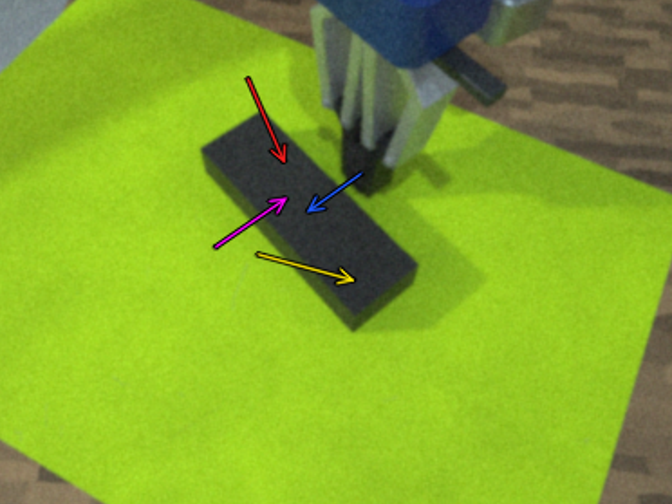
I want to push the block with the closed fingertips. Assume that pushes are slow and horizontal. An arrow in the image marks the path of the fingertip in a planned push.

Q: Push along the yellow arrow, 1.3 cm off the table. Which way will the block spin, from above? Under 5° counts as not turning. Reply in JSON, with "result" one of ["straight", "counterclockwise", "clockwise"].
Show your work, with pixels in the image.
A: The push goes from [257, 254] to [352, 280].
In the image, it goes mostly right.
The center of mass is at [304, 215].
The push's line passes below the center of mass.
Pushing right, below the center of mass, turns it counterclockwise.
Answer: {"result": "counterclockwise"}
